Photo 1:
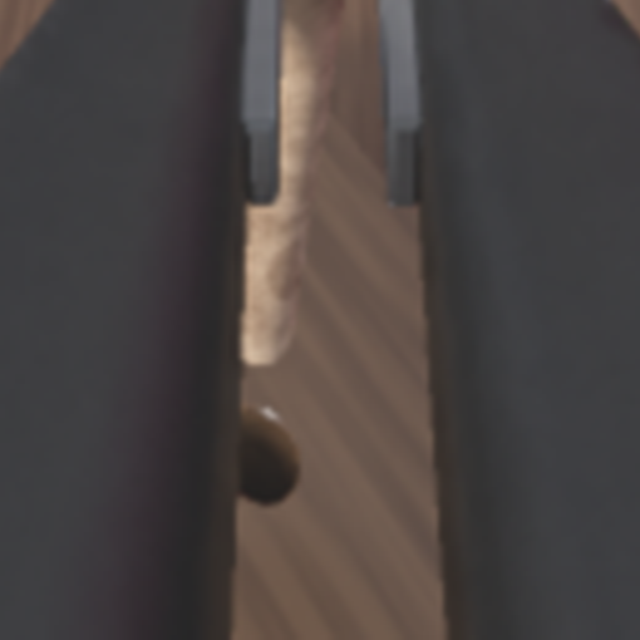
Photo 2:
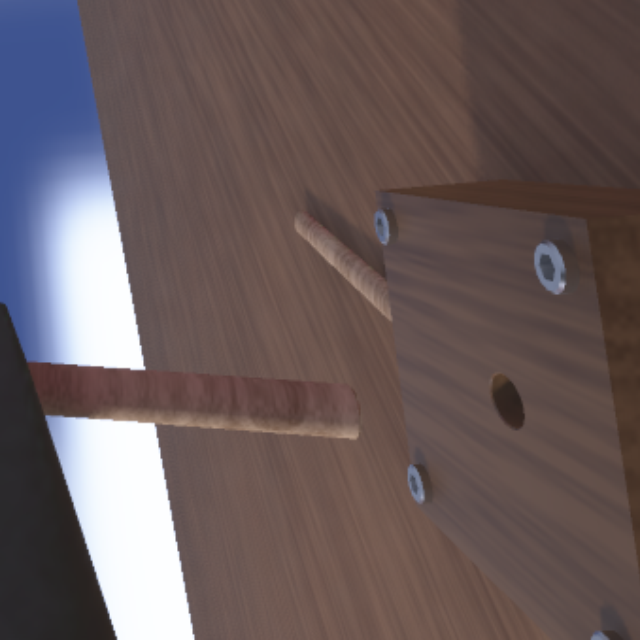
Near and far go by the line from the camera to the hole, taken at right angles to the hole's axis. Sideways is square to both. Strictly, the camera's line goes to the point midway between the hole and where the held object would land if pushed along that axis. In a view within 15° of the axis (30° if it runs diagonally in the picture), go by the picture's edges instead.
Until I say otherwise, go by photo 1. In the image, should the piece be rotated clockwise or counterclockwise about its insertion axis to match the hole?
counterclockwise
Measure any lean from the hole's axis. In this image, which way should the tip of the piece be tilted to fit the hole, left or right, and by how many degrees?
Right, 8 degrees
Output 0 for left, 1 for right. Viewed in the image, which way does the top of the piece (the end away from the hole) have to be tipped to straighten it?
0
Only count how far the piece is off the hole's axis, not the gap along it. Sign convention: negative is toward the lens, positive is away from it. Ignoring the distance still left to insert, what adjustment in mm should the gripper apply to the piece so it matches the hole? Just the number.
1
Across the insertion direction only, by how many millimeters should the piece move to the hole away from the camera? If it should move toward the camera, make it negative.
+1 mm
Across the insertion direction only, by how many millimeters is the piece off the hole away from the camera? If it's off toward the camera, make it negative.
-1 mm
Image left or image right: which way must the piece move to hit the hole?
Image left
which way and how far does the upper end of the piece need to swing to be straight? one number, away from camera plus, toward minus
-4°
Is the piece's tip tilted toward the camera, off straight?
Yes.
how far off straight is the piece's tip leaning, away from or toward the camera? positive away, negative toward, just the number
-4°
